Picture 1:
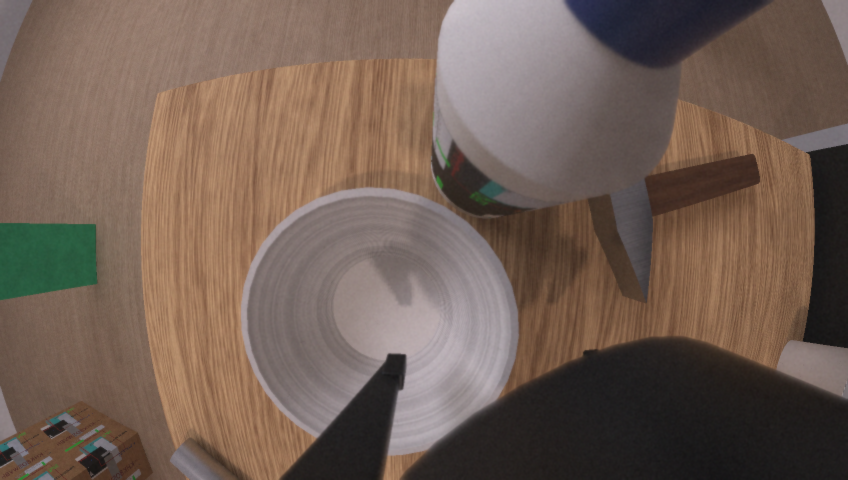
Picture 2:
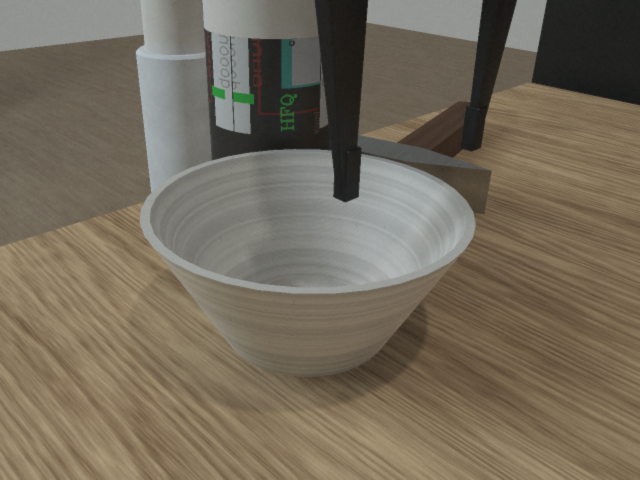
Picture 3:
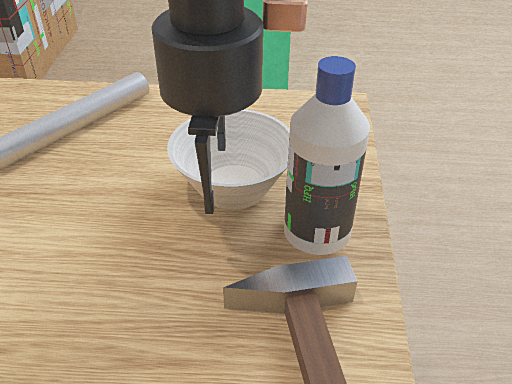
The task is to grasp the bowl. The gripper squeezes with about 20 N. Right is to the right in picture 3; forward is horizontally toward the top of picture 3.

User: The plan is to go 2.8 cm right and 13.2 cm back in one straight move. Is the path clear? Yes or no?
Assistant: Yes
